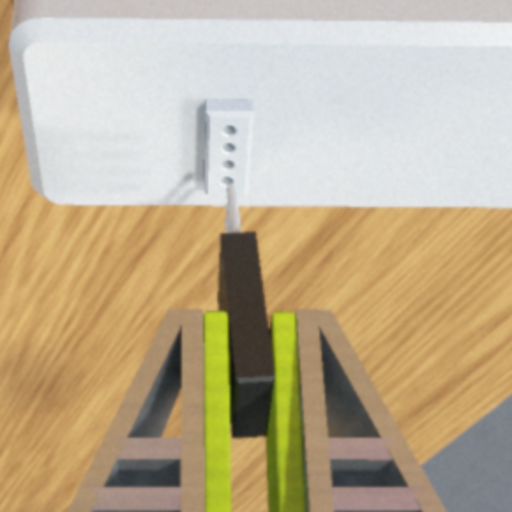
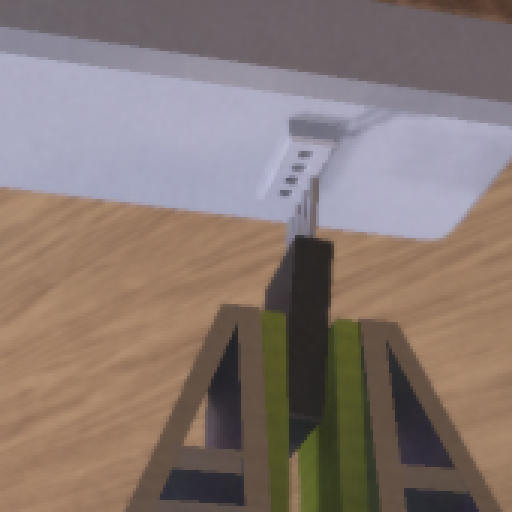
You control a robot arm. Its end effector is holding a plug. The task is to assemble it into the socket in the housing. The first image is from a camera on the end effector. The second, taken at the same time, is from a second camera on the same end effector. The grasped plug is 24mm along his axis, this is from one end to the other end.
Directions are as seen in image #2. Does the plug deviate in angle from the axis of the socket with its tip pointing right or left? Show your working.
Tip at (303, 199)
20 mm back along its center line: (289, 395)
If it were straight, that would be at (303, 399)
The difference has a component of 14.7 px left
At about 11.42 px/mm, that's 14.7 / 11.42 = 1.3 mm
Its rear end leans asin(1.3 / 20) = 4° that way, so its tip points right
Final answer: Right
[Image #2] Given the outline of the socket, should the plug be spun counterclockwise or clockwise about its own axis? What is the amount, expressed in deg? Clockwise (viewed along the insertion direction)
0 deg
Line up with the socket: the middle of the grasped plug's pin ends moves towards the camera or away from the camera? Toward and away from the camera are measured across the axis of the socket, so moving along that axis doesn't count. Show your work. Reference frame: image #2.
Image #2: tip at (303, 199), socket at (296, 174)
Image #1: tip at (229, 211), socket at (228, 157)
Let g be the gap along the axis, d the offset away from image #2's camera, and s the offset to the right in image #2
s ≈ 0.7 mm
In image #2 it looks 2.3 mm out along the axis: 0.86 g + 0.51 d = 2.3
In image #1 it looks 5.7 mm out along the axis: 0.73 g - 0.67 d + 0.14 s = 5.7
Solving: g = 4.6 mm, d = -3.3 mm
Final answer: Away
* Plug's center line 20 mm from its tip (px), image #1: (248, 373)
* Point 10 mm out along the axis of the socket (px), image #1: (229, 230)
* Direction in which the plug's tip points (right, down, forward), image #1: [-0.08, -0.84, 0.54]
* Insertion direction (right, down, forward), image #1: [-0.01, -0.83, 0.56]
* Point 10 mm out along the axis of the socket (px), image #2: (296, 266)
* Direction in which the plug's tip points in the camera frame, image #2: [0.08, -0.91, 0.41]
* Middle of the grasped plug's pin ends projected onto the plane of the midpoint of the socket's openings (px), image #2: (303, 156)
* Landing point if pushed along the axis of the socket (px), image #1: (228, 179)
